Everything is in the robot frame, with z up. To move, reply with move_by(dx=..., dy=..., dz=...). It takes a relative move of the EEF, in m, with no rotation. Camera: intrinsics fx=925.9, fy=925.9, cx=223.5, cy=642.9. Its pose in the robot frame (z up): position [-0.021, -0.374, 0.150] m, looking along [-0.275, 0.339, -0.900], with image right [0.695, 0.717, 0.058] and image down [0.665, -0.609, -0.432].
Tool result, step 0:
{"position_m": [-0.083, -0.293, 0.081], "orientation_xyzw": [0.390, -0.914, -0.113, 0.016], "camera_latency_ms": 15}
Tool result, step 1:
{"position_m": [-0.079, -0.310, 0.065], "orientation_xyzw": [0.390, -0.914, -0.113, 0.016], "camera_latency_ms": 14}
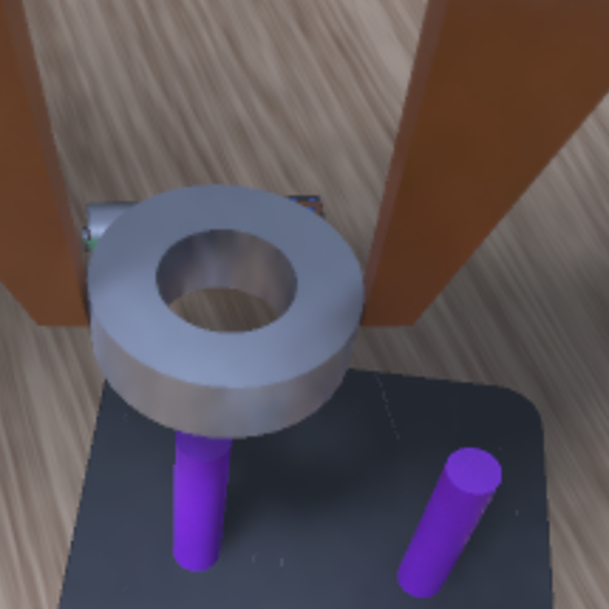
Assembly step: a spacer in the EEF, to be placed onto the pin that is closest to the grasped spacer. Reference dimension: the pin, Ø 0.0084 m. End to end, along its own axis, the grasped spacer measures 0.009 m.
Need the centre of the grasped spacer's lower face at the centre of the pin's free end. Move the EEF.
move_by(dx=-0.001, dy=-0.001, dz=-0.021)

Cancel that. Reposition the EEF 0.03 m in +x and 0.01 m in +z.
move_by(dx=0.030, dy=0.000, dz=0.010)
